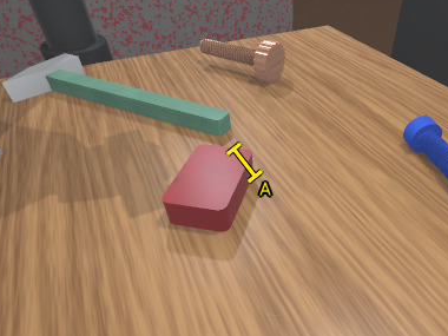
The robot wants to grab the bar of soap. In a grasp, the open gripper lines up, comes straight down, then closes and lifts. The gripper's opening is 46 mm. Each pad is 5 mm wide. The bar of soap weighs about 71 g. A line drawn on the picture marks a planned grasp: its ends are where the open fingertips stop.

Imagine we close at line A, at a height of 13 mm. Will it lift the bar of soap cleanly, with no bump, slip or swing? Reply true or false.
false
